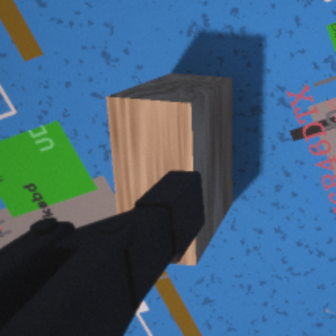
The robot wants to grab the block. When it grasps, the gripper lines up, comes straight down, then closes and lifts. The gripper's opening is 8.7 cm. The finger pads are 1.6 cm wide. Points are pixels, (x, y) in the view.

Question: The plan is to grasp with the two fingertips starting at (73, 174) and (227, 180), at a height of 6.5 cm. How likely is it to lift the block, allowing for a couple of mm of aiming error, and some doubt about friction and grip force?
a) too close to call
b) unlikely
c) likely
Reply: a
